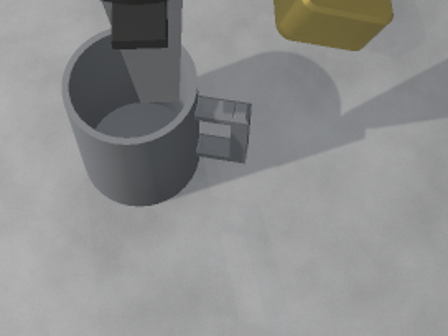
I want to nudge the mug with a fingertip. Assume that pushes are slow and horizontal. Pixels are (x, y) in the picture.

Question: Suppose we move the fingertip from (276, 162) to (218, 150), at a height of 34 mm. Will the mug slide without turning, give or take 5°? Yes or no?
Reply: Yes
